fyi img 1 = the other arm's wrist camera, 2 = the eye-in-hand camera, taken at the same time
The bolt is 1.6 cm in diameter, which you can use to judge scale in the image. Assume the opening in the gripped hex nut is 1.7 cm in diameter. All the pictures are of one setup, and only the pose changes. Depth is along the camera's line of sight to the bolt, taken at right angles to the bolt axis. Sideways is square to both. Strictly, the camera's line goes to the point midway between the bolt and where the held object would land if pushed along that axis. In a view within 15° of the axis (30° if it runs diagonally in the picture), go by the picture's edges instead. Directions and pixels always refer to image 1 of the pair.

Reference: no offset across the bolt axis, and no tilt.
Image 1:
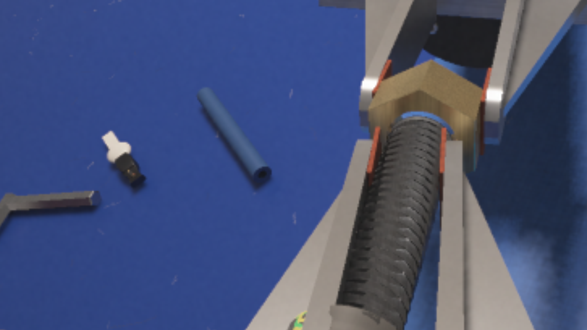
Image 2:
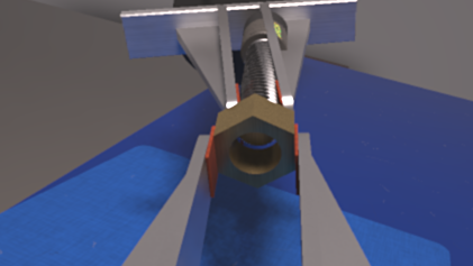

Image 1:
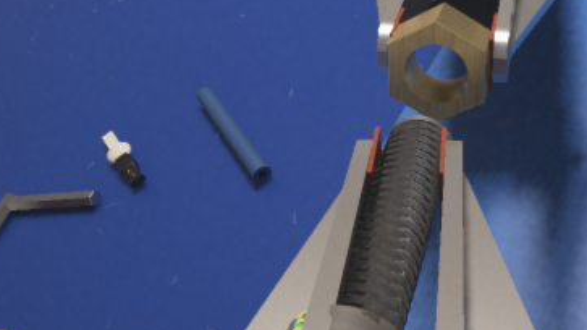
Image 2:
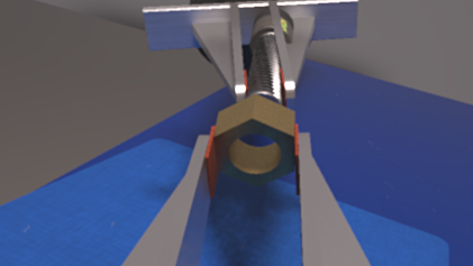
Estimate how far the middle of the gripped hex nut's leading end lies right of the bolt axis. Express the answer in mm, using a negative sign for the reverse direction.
-2

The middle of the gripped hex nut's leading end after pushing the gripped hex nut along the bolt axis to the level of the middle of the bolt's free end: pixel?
[418, 121]

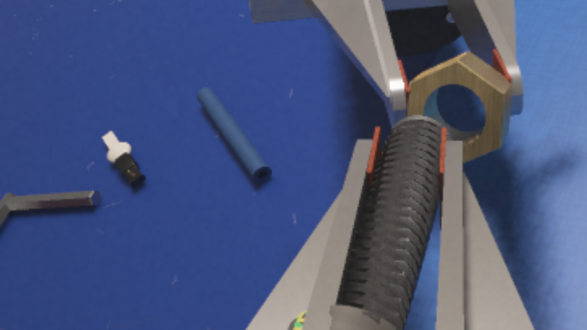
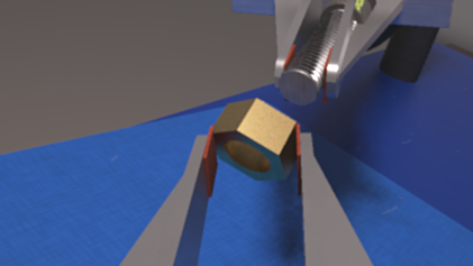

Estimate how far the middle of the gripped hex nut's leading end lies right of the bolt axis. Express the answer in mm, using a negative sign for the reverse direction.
6

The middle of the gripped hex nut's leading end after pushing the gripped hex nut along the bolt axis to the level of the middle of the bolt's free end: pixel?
[441, 159]

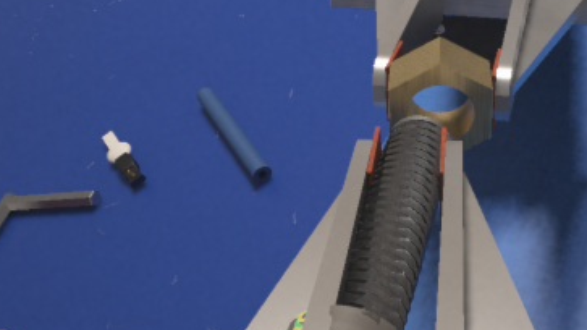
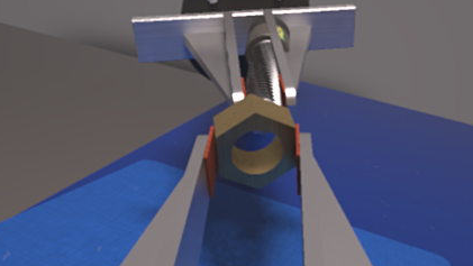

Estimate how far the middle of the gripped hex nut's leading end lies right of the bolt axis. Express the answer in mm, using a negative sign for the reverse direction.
2

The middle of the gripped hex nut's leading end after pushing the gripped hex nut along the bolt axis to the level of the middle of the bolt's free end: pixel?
[432, 139]

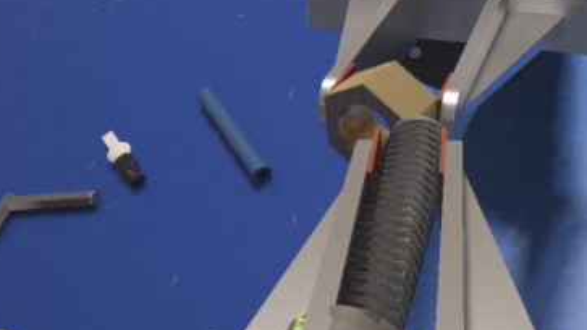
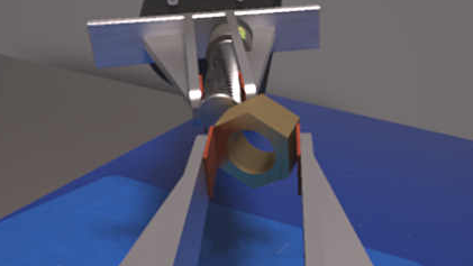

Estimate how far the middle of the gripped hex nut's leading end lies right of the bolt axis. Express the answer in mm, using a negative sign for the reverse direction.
-13

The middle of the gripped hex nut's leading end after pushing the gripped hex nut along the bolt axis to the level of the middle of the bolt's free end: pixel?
[358, 149]
